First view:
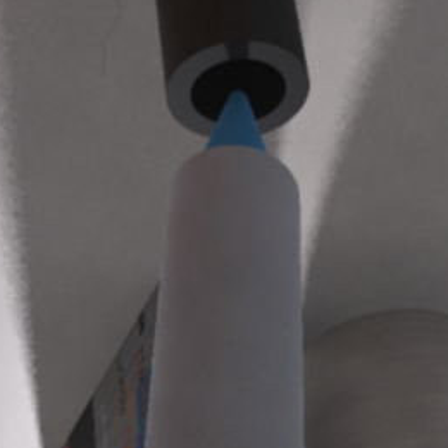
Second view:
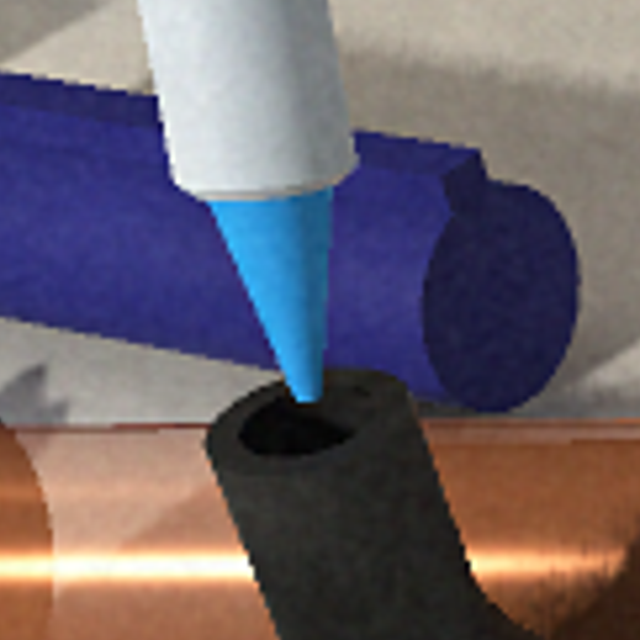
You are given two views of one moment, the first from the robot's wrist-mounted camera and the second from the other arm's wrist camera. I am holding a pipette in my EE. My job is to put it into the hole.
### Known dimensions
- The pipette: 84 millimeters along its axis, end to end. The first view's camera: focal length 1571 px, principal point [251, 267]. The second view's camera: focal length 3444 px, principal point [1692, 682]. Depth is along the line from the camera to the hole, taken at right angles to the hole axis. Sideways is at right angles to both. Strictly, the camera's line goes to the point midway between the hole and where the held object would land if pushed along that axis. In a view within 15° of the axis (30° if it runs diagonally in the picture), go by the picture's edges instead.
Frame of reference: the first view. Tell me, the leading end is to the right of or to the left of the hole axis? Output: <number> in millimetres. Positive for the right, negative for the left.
0
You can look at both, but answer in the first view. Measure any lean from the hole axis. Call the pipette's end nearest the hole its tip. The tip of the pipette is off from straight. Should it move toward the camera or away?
toward
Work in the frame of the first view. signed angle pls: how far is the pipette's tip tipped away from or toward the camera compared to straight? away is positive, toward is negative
+15°
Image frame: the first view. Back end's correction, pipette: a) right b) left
a
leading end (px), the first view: [238, 97]
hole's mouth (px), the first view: [238, 92]
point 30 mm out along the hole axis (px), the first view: [272, 327]
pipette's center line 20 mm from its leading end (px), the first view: [233, 215]
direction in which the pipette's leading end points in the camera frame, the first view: [0.02, -0.64, 0.77]
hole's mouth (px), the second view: [308, 420]
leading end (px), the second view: [308, 398]
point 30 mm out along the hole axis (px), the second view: [177, 65]
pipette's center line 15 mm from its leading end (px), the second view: [272, 205]
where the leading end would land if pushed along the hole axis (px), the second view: [314, 415]
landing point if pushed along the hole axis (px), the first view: [236, 87]
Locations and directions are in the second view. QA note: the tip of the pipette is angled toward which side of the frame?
Left
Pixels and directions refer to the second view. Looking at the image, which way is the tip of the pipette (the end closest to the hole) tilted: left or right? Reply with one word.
left
